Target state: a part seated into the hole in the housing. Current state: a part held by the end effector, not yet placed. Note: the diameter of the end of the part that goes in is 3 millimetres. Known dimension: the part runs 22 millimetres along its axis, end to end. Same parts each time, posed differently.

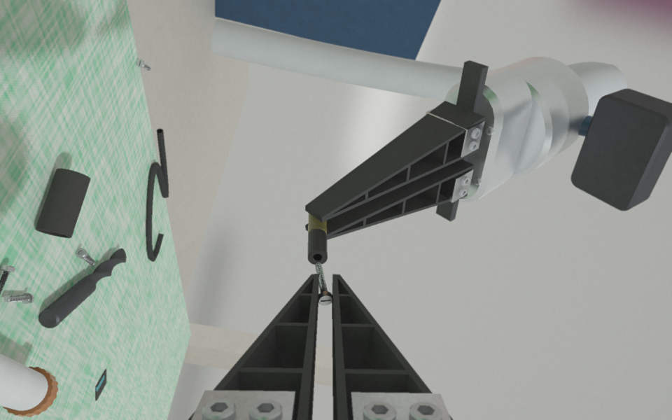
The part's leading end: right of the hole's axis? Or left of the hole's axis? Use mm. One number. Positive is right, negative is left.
0.4

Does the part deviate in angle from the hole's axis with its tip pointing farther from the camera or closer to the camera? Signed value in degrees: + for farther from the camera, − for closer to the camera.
3.9

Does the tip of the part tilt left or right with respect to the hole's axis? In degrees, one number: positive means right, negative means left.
-7.2
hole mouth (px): (317, 257)

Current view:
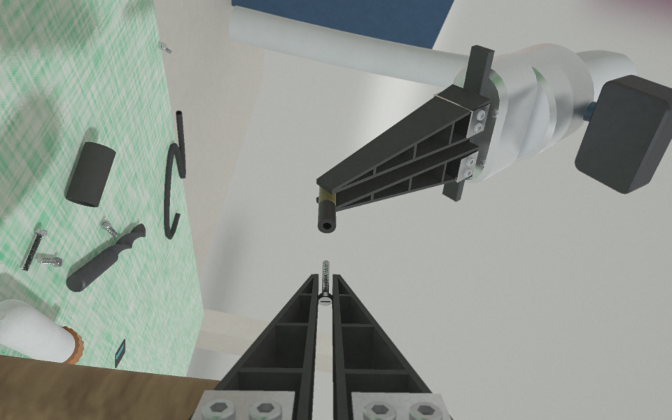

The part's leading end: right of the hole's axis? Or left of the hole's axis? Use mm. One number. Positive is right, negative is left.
0.0

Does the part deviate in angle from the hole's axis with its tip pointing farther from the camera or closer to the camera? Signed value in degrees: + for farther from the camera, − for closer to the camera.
0.0

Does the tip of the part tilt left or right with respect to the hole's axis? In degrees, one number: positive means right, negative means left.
0.0
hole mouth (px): (326, 226)

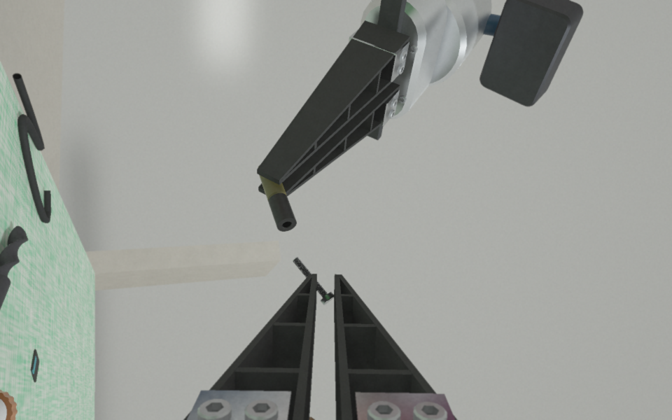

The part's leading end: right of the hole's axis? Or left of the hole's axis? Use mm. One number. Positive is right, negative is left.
-1.6

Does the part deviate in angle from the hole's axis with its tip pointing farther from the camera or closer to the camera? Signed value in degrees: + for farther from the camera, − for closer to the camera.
-19.5

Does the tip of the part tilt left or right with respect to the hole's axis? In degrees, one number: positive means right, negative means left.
-19.3
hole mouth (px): (286, 224)

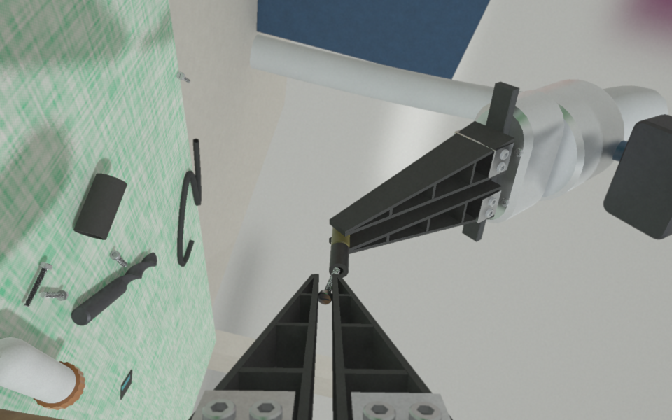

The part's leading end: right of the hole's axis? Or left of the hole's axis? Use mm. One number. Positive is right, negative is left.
-0.9

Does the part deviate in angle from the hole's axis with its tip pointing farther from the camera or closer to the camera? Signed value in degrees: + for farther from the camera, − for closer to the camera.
10.1

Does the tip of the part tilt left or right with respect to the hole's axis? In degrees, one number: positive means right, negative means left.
10.7
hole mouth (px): (338, 271)

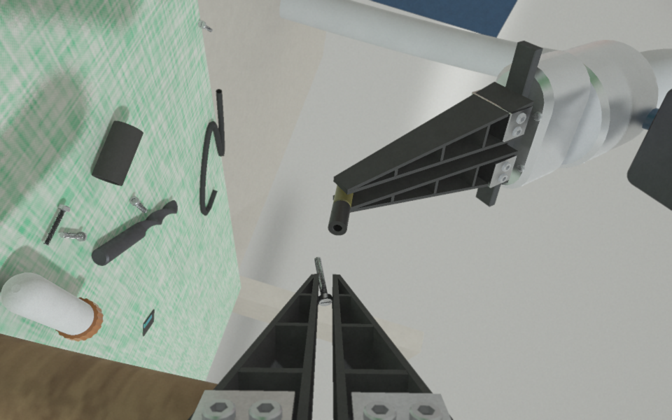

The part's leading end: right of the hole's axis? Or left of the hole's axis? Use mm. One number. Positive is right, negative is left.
-5.7

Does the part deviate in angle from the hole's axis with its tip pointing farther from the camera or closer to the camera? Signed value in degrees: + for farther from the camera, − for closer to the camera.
-3.3

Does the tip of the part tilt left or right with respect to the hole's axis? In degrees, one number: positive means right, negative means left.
-18.2
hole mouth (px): (337, 228)

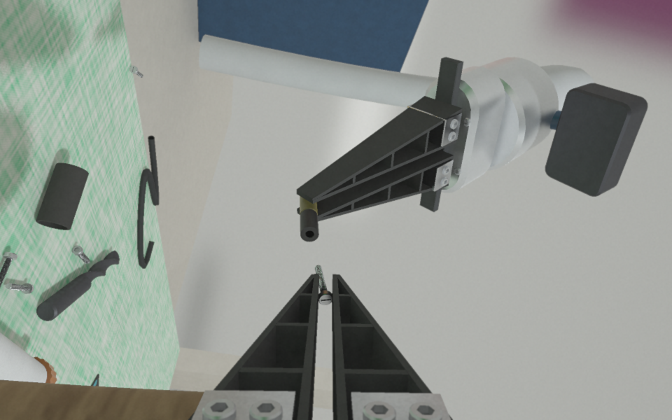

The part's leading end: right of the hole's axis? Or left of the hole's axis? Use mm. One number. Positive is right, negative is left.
2.9

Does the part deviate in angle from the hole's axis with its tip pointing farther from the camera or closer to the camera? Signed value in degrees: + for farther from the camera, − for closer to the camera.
5.2

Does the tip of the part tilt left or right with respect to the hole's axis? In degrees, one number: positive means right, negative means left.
-5.9
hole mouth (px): (309, 234)

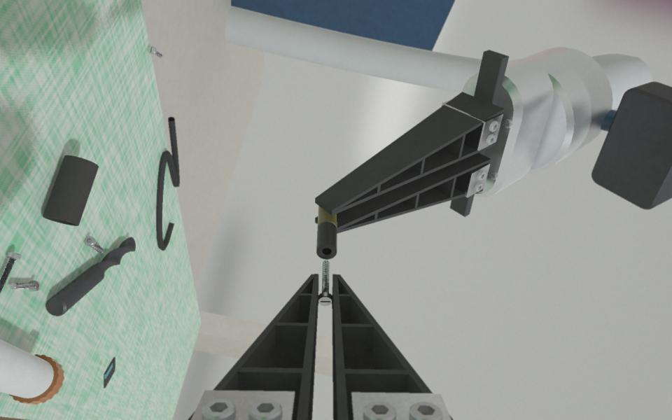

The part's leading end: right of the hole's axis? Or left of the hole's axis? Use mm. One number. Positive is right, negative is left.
-0.2

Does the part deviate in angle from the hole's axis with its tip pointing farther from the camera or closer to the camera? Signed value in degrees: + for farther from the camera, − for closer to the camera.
0.0

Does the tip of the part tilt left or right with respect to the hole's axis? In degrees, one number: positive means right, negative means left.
0.0
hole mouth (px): (326, 251)
